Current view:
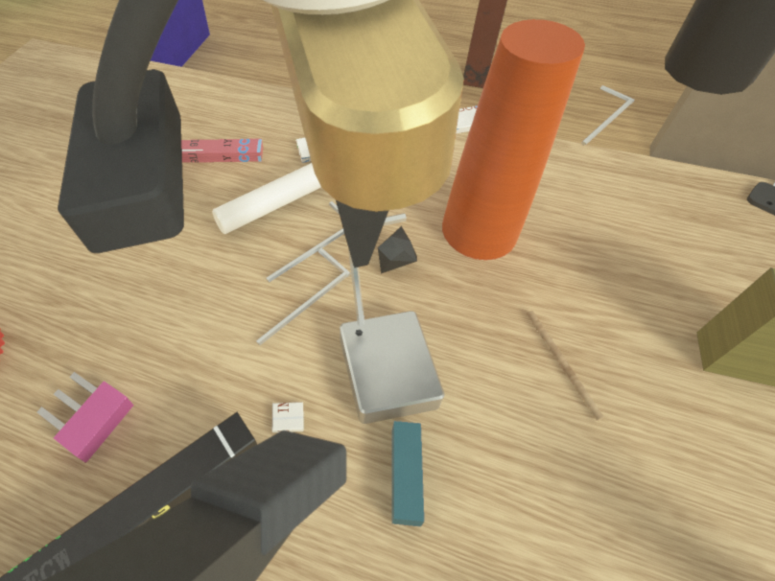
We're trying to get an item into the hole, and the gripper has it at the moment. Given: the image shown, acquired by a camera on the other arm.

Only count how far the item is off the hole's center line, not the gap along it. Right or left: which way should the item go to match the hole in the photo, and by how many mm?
Left, 0.9 mm
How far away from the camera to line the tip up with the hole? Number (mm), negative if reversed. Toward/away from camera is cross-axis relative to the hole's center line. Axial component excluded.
-0.7
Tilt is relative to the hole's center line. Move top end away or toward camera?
toward
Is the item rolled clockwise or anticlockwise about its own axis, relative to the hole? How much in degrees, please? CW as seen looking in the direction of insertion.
Can't tell exactly from this view: probably between 30 degrees clockwise and 7 degrees anticlockwise. A closer look or another angle would help.
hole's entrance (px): (358,332)
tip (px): (361,323)
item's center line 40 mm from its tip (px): (355,278)
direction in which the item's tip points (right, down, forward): [0.14, 0.71, 0.69]
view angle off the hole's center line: 28 degrees
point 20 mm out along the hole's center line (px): (359,315)
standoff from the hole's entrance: 9.5 mm
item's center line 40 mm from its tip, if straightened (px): (363,285)
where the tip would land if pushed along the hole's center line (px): (360,331)
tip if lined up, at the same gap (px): (359,324)
